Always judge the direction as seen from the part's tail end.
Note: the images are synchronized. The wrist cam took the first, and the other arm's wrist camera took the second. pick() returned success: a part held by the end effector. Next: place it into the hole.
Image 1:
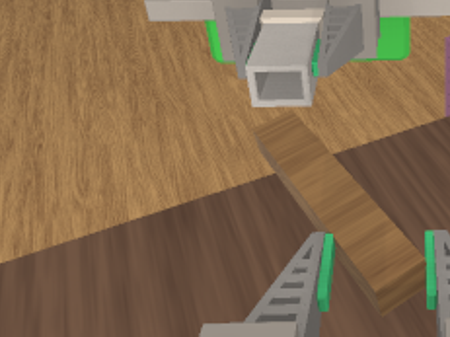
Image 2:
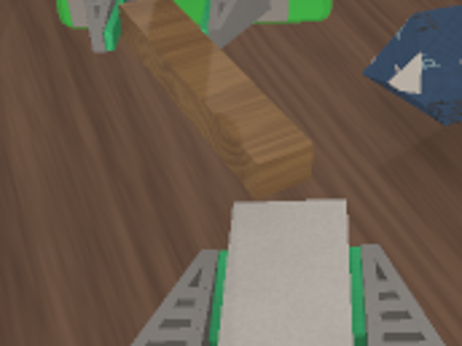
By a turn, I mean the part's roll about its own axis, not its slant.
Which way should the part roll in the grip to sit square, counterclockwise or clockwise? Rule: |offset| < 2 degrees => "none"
clockwise

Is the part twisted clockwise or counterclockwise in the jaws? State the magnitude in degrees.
counterclockwise, 8 degrees
